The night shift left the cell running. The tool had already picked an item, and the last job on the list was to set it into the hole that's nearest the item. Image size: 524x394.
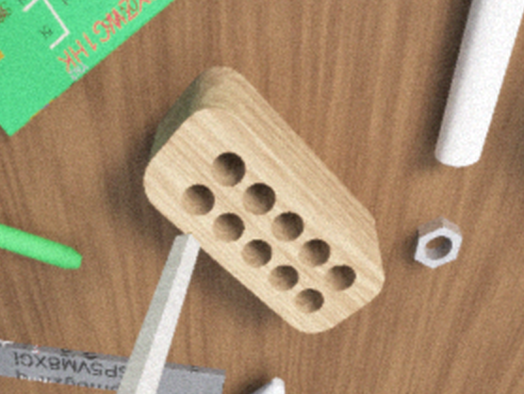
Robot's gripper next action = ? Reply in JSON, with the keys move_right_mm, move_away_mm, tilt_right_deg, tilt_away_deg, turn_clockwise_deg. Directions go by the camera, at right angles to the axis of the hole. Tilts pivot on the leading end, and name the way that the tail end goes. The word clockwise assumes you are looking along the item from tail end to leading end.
{"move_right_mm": 0.7, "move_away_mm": 2.4, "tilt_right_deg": 4, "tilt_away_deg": 8, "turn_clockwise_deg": 0}
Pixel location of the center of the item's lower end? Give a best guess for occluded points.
x=190, y=233
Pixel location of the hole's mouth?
x=198, y=200
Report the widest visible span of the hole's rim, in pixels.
34
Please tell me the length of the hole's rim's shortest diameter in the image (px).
32
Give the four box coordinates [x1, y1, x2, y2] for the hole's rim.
[181, 184, 214, 216]
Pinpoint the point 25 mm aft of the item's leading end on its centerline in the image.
x=179, y=266
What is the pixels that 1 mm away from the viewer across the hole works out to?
2.7
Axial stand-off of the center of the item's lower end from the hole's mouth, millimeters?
25.4 mm
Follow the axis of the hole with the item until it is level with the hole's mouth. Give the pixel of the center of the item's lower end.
x=197, y=193
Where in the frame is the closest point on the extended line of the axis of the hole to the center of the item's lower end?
x=191, y=240
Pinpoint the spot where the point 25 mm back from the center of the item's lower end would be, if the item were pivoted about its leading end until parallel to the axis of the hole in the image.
x=183, y=278
